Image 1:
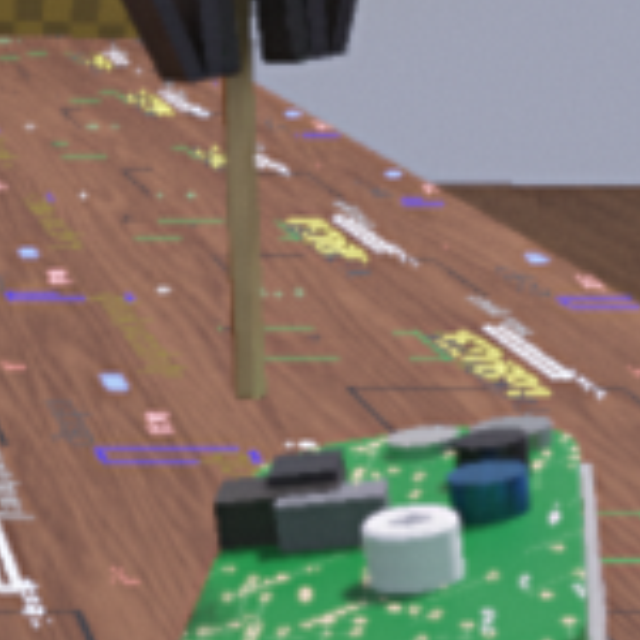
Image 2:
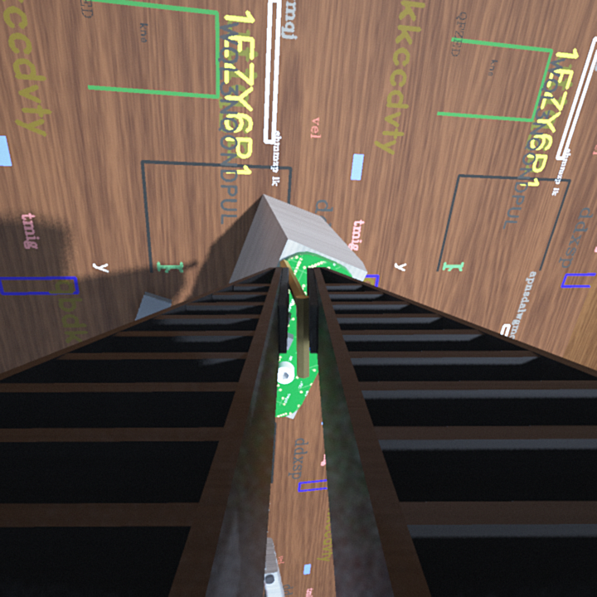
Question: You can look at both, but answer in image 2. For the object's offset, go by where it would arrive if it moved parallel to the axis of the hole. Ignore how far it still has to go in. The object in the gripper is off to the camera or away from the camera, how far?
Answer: To the camera, 44 mm.
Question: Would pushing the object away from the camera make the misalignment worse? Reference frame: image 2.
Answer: No
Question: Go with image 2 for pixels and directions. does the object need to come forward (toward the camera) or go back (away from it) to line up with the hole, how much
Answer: back, 44 mm
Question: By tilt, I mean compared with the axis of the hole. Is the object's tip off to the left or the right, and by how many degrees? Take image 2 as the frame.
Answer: The left, 6.7°
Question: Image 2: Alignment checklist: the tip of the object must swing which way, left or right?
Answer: right
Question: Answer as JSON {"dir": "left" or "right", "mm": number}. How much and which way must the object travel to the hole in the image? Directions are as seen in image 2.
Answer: {"dir": "right", "mm": 4}
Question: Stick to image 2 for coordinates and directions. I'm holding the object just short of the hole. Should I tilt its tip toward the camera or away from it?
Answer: Toward the camera.
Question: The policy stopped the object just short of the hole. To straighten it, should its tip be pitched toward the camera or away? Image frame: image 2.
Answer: Its tip should be pitched toward the camera.
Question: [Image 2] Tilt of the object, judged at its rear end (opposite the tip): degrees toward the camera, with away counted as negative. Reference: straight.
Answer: 6.6°
